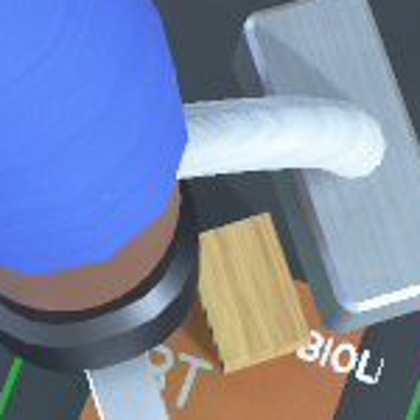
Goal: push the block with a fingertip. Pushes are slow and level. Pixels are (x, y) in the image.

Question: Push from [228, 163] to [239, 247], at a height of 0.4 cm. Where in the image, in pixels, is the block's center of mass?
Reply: [246, 293]

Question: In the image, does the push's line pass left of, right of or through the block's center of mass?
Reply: Through it

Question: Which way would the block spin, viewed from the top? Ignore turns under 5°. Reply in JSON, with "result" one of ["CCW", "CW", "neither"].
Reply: {"result": "neither"}
